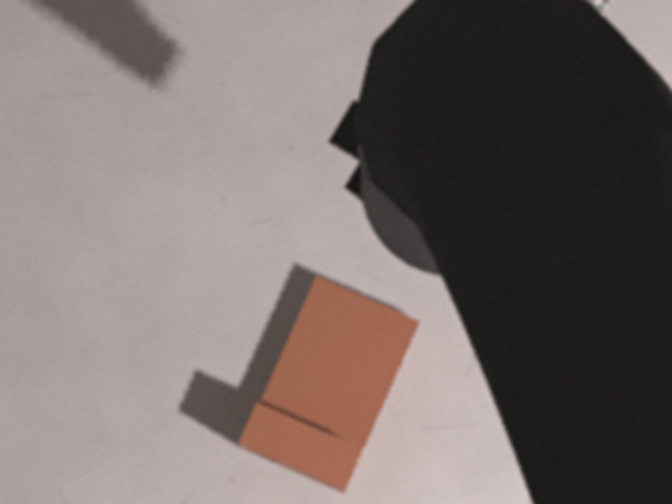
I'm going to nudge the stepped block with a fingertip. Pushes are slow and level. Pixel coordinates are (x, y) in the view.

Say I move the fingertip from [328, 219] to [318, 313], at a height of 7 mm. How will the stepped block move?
It slides along with almost no turn.
